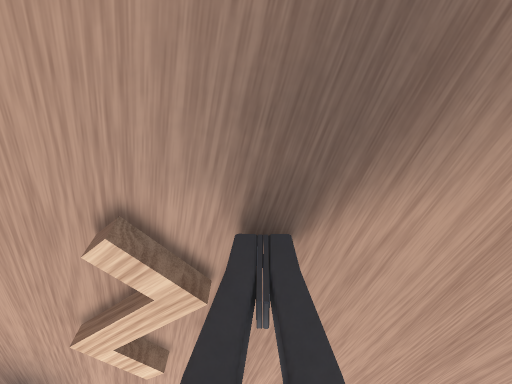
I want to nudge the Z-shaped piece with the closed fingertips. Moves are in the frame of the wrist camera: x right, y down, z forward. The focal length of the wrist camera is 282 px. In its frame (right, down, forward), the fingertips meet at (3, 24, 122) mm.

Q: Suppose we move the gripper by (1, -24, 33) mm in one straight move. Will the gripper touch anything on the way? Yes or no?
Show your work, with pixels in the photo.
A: Path of the gripper's tip: (263, 247) to (263, 192)
Height above the table: 6 mm to -34 mm
After 7 mm, a finger hits the table at (267, 223).
Answer: Yes

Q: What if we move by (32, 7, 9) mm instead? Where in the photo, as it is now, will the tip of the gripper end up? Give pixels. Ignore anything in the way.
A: (332, 259)

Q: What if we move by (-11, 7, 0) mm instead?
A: (238, 264)

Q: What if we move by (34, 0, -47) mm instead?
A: (396, 283)
